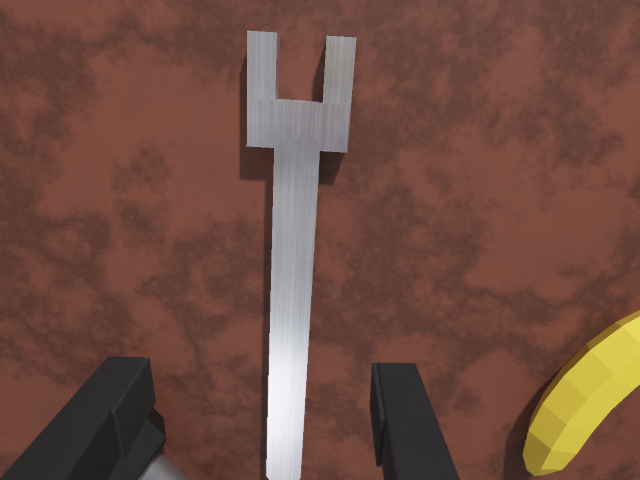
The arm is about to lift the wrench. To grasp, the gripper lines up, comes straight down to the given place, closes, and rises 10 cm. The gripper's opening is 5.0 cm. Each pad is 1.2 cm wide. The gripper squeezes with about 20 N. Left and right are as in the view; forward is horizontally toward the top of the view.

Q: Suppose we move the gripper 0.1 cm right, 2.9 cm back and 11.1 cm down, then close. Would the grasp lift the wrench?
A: No.
